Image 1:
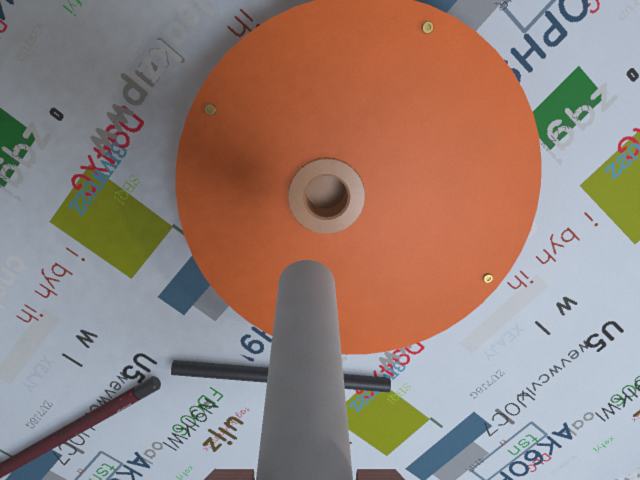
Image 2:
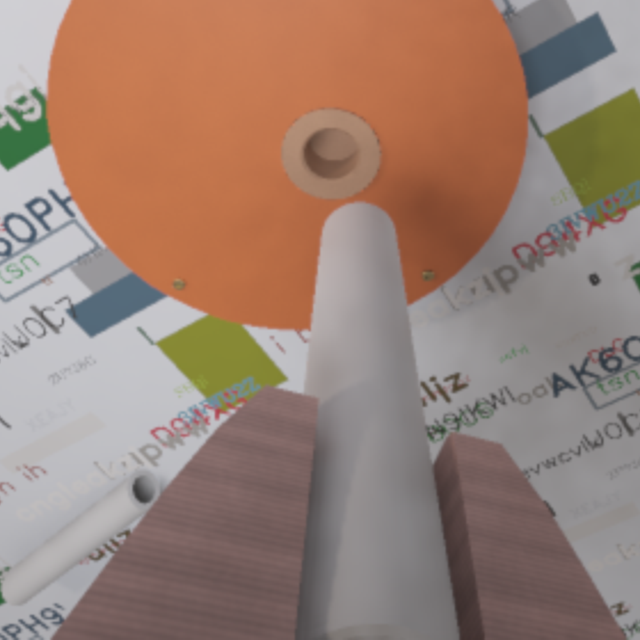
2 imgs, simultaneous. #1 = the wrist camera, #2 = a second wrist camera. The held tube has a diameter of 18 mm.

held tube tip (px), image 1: [306, 284]
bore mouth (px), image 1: [326, 197]
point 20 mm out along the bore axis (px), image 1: [328, 209]
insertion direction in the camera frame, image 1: [-0.02, -0.35, 0.94]
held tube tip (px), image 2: [359, 237]
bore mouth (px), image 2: [331, 156]
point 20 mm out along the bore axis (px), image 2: [326, 182]
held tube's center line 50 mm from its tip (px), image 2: [361, 368]
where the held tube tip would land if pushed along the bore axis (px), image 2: [364, 132]
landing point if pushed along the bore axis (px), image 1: [308, 223]
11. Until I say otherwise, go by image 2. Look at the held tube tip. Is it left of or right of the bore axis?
right
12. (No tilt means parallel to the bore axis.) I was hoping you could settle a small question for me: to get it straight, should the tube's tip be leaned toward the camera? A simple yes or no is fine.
Yes
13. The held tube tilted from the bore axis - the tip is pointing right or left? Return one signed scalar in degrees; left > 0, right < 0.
+1
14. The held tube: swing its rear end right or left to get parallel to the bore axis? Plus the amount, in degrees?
left, 1 degree
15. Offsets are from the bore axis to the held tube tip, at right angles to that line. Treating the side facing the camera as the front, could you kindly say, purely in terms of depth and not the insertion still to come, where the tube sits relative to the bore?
In front of it
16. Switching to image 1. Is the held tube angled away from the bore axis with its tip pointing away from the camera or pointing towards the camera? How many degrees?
towards, 8 degrees
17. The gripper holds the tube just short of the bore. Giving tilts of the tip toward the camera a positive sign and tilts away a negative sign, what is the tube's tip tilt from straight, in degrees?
+8°
